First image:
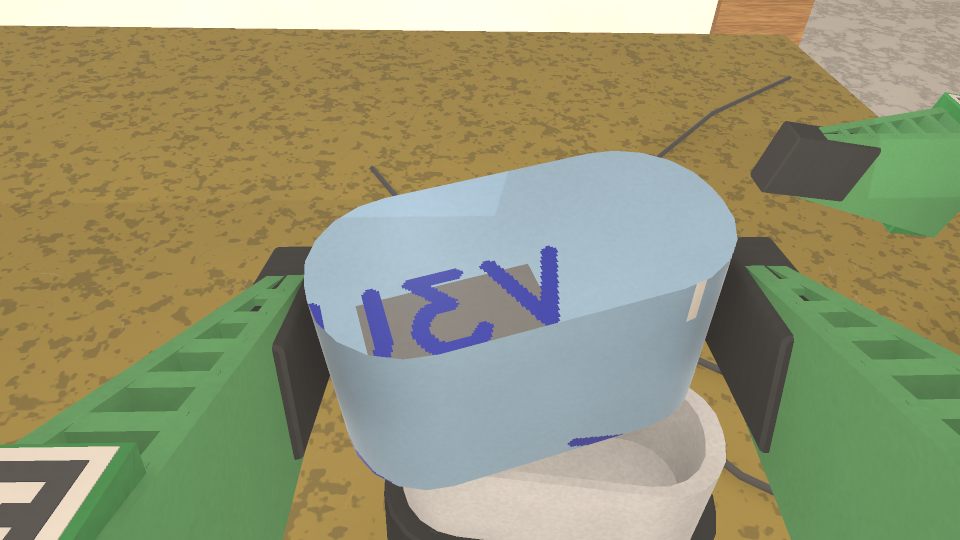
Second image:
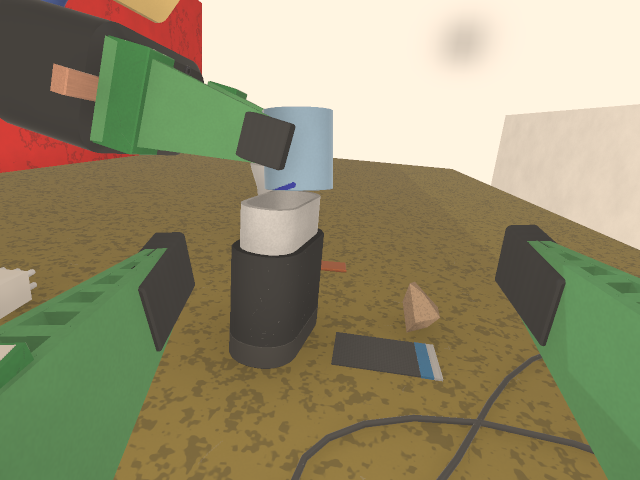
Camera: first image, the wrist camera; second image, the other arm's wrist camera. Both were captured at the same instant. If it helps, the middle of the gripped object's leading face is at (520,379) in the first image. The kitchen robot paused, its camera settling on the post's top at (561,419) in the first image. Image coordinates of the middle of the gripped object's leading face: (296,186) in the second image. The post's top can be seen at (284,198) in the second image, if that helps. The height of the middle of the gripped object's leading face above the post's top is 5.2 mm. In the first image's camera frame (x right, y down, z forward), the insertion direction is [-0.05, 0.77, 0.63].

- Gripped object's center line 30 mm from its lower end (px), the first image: (523,254)
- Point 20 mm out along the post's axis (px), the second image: (286,155)
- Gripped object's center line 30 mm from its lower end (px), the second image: (295,121)
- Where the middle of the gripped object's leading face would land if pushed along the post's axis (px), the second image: (295,197)
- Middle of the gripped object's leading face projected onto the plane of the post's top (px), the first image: (518,399)
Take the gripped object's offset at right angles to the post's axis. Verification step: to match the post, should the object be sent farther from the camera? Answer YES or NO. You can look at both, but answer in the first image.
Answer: NO
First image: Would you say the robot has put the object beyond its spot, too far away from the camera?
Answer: Yes
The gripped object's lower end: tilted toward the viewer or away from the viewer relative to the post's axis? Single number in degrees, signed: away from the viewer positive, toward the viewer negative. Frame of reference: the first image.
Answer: 7
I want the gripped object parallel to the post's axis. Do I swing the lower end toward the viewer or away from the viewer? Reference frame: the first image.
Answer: Toward
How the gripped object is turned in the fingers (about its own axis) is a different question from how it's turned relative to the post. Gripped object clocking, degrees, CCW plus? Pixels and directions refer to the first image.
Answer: +17°
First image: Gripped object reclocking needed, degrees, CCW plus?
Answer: -17°
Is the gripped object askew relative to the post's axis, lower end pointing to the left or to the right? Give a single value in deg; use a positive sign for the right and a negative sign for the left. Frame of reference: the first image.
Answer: 3
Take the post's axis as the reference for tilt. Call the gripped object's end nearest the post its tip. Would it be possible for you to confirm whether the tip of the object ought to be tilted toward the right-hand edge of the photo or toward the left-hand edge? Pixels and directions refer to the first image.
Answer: It ought to be tilted toward the left-hand edge.
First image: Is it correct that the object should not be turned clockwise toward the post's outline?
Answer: No
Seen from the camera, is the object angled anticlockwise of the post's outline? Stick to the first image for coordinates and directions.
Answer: Yes
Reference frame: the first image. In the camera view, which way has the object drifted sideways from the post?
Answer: To the left
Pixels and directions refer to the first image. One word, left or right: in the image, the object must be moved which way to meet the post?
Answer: right
